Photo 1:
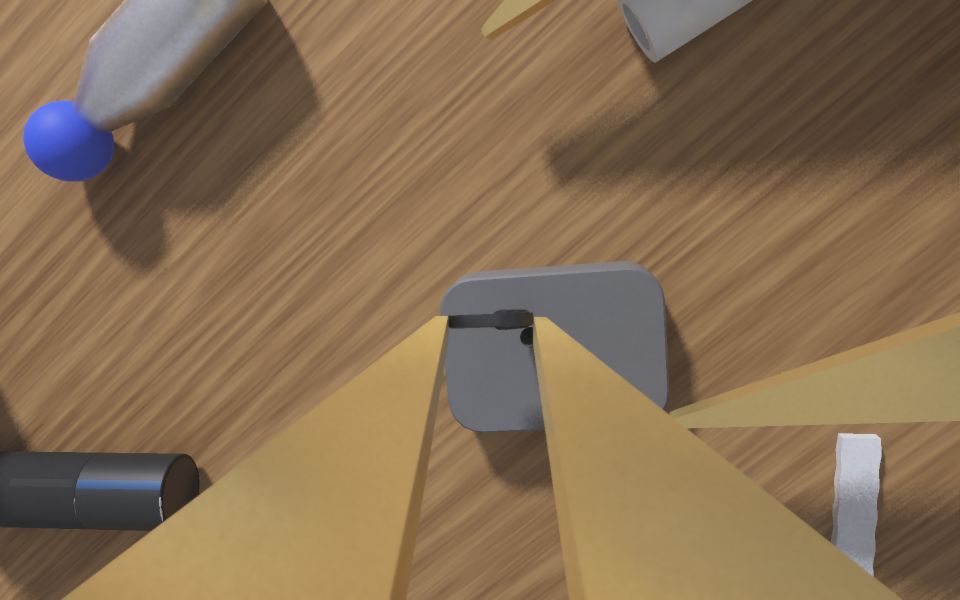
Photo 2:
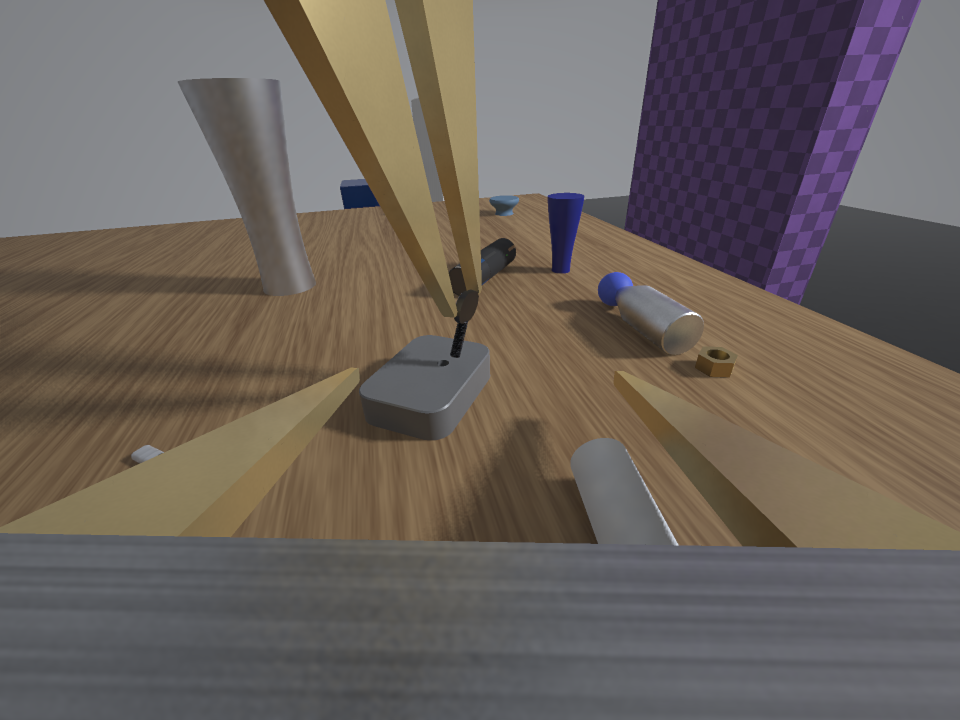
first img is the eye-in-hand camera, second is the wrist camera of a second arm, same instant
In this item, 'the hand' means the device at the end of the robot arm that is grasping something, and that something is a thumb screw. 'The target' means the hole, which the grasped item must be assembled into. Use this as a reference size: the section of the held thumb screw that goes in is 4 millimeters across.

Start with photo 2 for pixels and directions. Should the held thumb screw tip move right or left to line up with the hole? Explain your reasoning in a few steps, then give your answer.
Leading end at (454, 356), hole at (442, 363)
Gap along the axis ≈ 3.5 mm
Pushed straight in, it lands at (455, 364)
Its miss has a component of 12.5 px right
Scale that way ≈ 2.65 px/mm
Offset = 12.5 / 2.65 = 4.7 mm
Final answer: left
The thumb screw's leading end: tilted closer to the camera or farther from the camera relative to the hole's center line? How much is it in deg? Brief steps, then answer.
If it were straight, the thumb screw would be seen about 60° from end-on
It's seen about 69° from end-on
Its back end leans 69 - 60 = 9° farther from the camera, so its leading end points closer to the camera
Final answer: 9° closer
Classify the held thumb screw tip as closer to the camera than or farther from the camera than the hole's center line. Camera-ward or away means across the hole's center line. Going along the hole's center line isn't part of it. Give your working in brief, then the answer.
Photo 2: leading end at (454, 356), hole at (442, 363)
Photo 1: leading end at (523, 318), hole at (530, 337)
Let g be the gap along the axis, d the offset away from photo 2's camera, and s the offset to the right in photo 2
s ≈ 4.7 mm
In photo 2 it looks 2.2 mm out along the axis: 0.85 g + 0.52 d - 0.01 s = 2.2
In photo 1 it looks -2.3 mm across the axis (right is positive): -0.7 d - 0.71 s = -2.3
Solving: g = 3.5 mm, d = -1.5 mm
Final answer: closer
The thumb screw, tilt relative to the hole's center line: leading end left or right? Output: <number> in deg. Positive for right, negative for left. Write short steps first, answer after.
Leading end at (454, 356)
20 mm back along its center line: (466, 304)
If it were straight, that would be at (451, 306)
The difference has a component of 16.0 px right
At about 2.85 px/mm, that's 16.0 / 2.85 = 5.6 mm
Its back end leans asin(5.6 / 20) = 16° that way, so its leading end points left
Final answer: -16
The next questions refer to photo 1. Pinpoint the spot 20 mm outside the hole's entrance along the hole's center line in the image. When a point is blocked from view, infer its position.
(525, 359)
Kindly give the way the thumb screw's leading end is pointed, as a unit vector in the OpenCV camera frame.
[0.38, 0.01, 0.93]
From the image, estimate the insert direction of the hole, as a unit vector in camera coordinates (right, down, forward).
[0.12, -0.16, 0.98]
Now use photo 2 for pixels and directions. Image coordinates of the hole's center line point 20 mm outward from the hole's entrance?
(438, 315)
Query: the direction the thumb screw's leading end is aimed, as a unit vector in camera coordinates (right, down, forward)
[-0.23, 0.90, 0.36]
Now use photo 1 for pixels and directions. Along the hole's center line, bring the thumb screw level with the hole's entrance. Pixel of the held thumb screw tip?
(524, 315)
